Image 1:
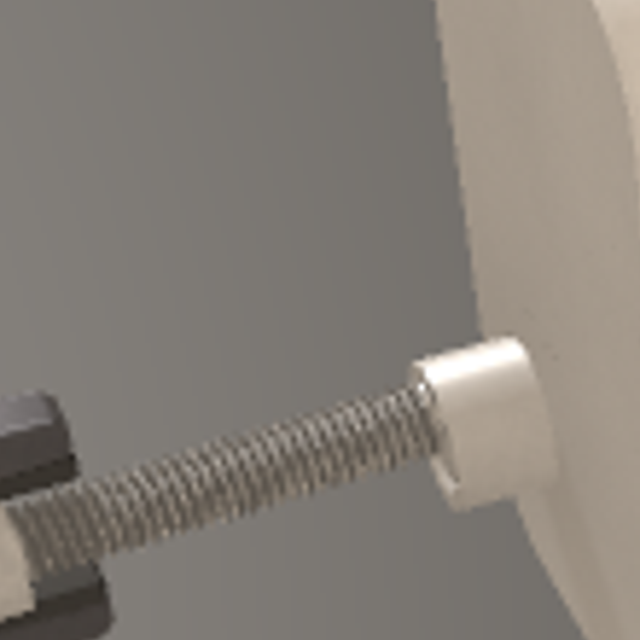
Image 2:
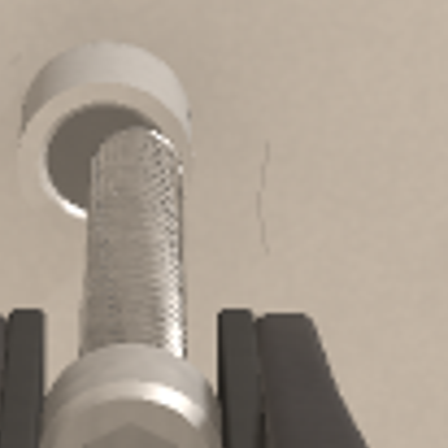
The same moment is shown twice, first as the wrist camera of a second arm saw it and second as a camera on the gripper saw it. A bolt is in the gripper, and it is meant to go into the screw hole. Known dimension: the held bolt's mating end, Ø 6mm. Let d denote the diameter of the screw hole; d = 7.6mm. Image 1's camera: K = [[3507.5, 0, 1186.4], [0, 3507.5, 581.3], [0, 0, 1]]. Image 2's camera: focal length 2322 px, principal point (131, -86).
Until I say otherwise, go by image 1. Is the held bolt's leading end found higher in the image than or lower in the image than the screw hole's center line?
Higher
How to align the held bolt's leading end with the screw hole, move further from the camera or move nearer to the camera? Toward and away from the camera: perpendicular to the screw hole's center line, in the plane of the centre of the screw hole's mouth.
Further
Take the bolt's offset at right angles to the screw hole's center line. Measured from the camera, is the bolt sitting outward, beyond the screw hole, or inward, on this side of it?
Inward
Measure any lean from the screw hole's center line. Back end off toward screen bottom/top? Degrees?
Toward screen bottom, 2°
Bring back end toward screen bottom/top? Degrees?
Toward screen top, 2°
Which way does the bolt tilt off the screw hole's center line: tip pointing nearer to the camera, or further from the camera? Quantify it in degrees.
1° further
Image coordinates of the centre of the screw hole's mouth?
(435, 436)
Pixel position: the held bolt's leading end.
(429, 417)
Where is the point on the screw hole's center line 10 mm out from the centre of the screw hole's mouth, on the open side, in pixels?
(301, 474)
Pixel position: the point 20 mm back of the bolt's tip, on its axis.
(158, 500)
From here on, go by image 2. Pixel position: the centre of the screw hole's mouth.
(104, 164)
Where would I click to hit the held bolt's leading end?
(136, 168)
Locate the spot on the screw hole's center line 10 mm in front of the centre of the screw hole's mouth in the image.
(103, 231)
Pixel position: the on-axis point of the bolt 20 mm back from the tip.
(133, 323)
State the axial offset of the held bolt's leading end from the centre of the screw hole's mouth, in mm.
0.2
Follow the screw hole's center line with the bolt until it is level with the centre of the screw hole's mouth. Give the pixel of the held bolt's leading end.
(136, 166)
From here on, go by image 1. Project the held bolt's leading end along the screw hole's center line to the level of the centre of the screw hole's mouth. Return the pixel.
(433, 416)
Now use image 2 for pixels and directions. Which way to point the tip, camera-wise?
Away from the camera.
